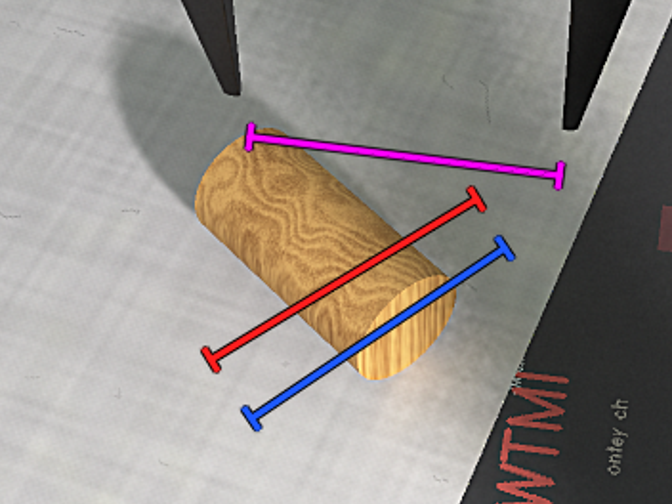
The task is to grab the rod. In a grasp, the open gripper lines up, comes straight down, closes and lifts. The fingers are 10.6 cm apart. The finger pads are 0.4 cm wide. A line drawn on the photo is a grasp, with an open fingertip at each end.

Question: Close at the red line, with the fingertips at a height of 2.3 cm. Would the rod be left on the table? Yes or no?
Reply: No
